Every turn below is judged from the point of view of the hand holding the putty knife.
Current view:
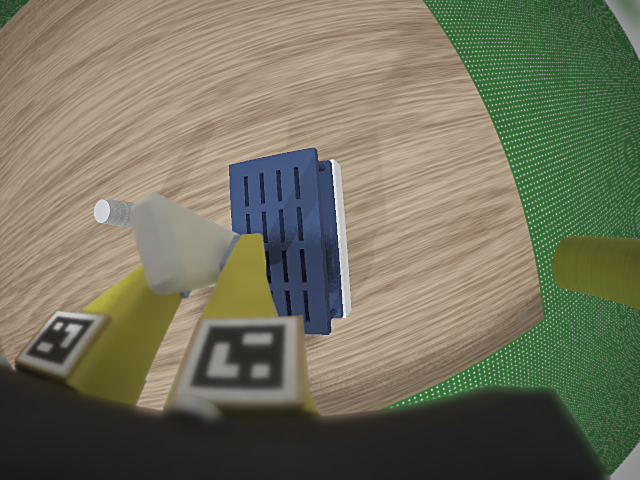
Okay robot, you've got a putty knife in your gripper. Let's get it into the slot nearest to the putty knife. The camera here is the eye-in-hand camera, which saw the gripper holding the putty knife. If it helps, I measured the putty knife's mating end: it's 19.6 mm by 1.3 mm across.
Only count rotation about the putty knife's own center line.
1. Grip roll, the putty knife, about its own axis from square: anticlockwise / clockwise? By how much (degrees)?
18.8° anticlockwise
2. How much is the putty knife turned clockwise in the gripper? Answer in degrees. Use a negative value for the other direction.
-18.8
